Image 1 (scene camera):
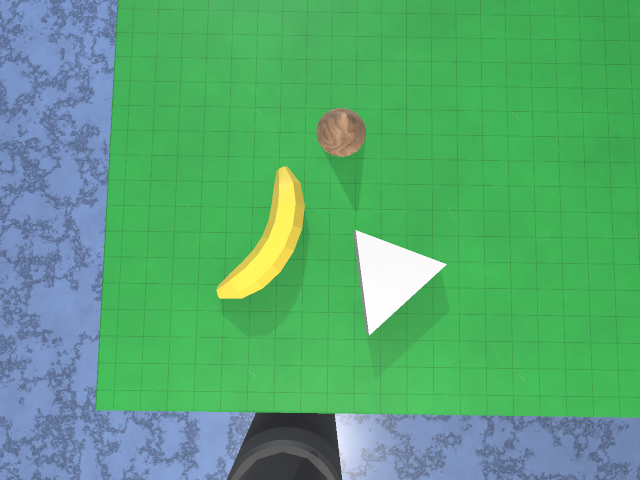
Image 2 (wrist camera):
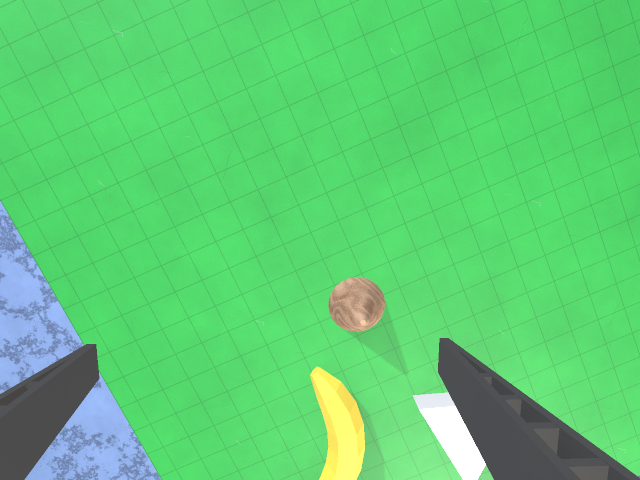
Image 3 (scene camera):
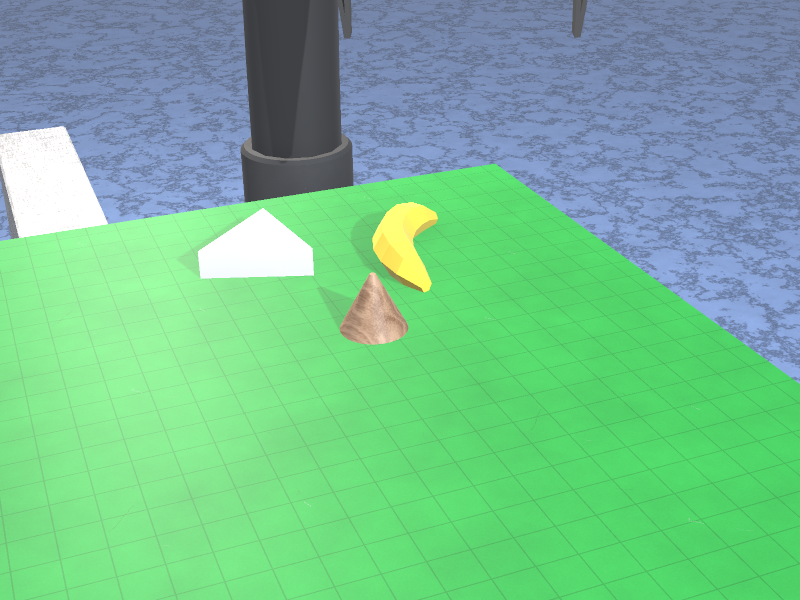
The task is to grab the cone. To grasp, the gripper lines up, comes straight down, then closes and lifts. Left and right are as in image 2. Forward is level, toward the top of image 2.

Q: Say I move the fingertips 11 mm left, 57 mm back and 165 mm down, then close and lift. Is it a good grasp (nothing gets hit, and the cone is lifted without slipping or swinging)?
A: No.

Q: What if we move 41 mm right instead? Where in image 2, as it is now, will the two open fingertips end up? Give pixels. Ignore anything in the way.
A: [228, 359] and [562, 353]

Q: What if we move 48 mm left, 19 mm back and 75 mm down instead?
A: [64, 331] and [294, 327]

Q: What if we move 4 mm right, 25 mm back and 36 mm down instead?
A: [149, 380] and [419, 375]

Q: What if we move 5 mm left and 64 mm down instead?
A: [145, 298] and [388, 295]
